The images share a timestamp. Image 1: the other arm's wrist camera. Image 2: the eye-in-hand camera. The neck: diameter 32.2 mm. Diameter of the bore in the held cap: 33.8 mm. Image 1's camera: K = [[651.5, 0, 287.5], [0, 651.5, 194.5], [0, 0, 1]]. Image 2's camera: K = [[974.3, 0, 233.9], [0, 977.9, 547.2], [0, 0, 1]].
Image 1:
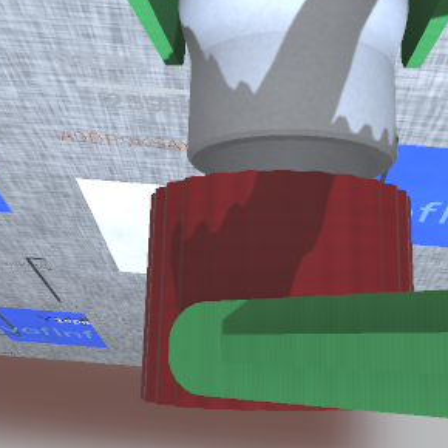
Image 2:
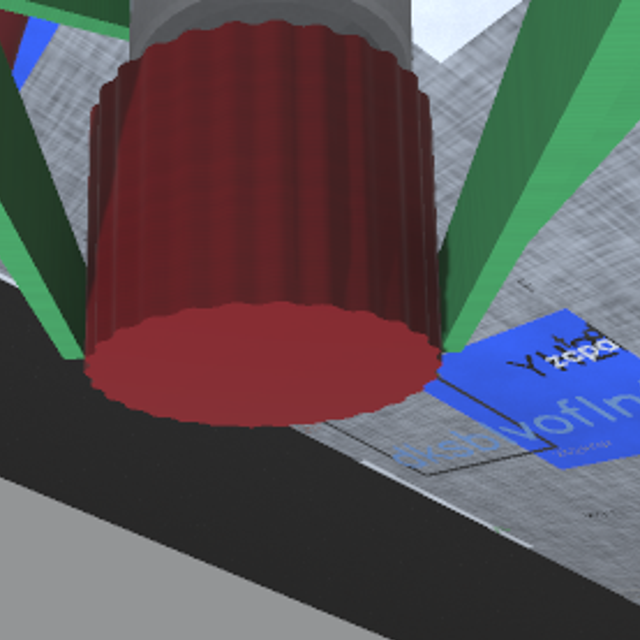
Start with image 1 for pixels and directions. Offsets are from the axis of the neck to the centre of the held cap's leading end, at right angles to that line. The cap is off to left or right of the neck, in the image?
Left

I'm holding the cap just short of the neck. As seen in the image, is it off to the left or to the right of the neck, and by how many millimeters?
To the left, 2 mm
